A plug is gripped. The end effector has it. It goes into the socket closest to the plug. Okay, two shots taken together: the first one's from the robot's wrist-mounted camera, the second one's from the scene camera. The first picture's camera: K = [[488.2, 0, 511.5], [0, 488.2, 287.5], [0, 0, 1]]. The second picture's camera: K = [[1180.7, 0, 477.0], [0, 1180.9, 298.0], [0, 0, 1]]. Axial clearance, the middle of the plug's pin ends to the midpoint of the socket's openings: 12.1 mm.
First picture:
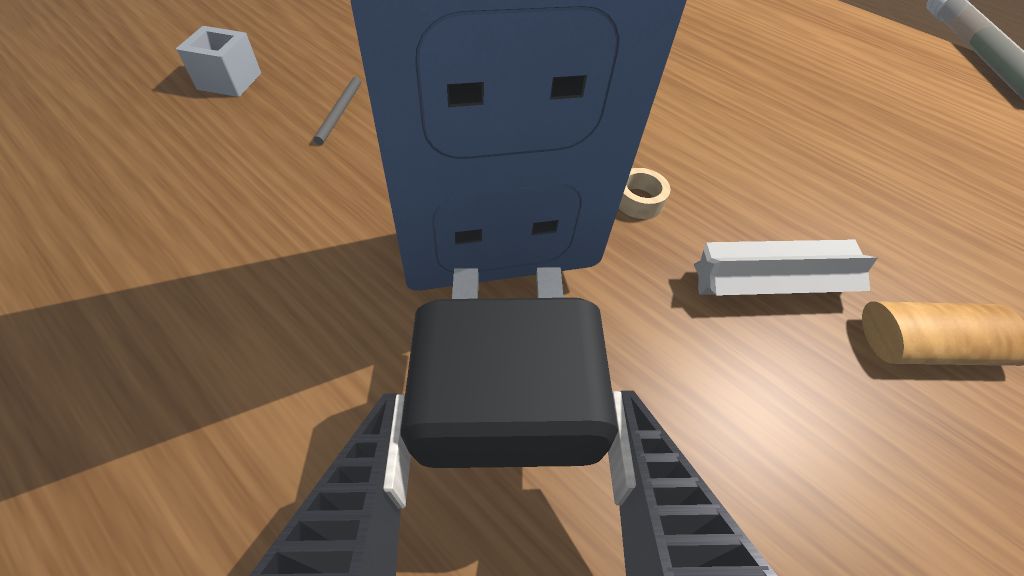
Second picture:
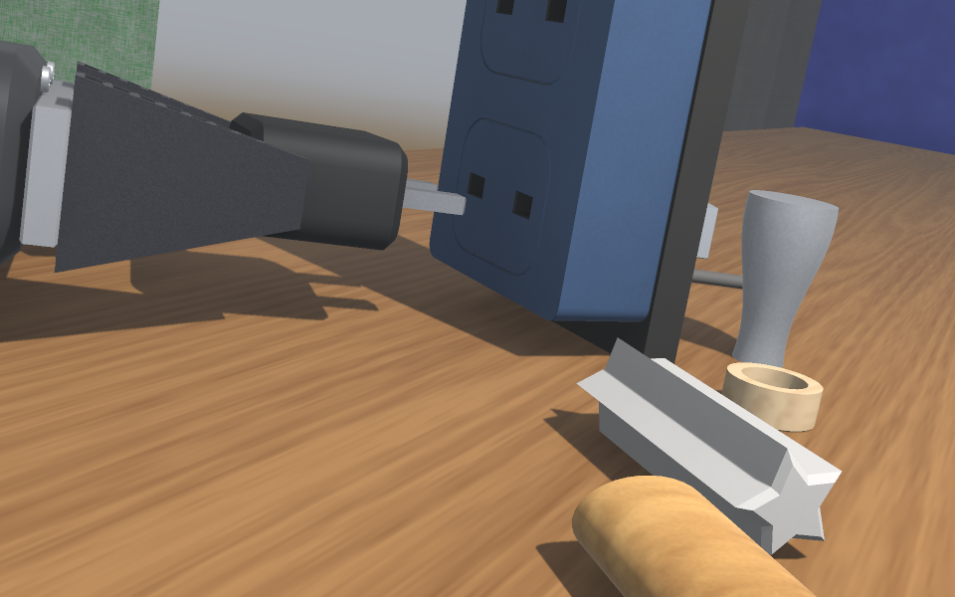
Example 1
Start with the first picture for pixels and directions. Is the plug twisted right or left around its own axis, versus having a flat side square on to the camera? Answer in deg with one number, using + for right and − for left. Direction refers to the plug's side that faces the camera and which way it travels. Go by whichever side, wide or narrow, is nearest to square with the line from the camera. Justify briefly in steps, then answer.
Across its tip, its midline runs from (454, 272) to (559, 270)
Square to the camera, that would run from (454, 272) to (559, 270)
So it's rolled about 0°
Answer: 0
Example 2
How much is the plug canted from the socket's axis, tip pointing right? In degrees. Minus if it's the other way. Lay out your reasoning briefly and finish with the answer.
Tip at (507, 271)
30 mm back along its center line: (508, 371)
If it were straight, that would be at (533, 371)
The difference has a component of 24.1 px left
At about 4.28 px/mm, that's 24.1 / 4.28 = 5.6 mm
Its back end leans asin(5.6 / 30) = 11° that way, so its tip points right
Answer: 11
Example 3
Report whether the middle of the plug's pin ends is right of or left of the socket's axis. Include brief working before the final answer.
Tip at (507, 271), socket at (507, 232)
Gap along the axis ≈ 12.1 mm
Pushed straight in, it lands at (498, 238)
Its miss has a component of 9.9 px left
Scale that way ≈ 3.54 px/mm
Offset = 9.9 / 3.54 = 2.8 mm
Answer: left
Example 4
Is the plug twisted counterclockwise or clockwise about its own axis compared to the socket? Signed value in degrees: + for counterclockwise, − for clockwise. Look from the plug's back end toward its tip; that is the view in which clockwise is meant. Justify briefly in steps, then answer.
Across its tip, its midline runs from (454, 272) to (559, 270)
Matched to the socket, that would run from (454, 270) to (559, 272)
So it's rolled about 3° counterclockwise
Answer: 3
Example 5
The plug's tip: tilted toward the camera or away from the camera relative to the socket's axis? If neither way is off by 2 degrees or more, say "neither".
away
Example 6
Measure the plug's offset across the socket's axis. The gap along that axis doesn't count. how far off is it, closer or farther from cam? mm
farther, 1.5 mm
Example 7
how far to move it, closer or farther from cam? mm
closer, 1.5 mm
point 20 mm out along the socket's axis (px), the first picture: (523, 289)
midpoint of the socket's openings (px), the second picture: (498, 195)
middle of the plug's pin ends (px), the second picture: (447, 198)
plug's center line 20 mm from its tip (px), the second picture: (363, 186)
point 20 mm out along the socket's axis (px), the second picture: (422, 189)
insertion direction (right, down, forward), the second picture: [0.86, 0.02, 0.51]
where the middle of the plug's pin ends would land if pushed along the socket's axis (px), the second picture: (492, 201)
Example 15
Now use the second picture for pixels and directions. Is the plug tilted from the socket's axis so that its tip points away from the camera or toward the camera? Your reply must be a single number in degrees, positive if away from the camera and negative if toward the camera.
-11
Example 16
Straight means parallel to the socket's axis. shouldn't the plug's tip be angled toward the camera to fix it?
no
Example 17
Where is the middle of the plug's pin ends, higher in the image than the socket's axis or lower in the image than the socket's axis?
lower
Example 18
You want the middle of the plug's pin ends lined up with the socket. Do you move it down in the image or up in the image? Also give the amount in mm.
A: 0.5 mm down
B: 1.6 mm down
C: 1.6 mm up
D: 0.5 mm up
C
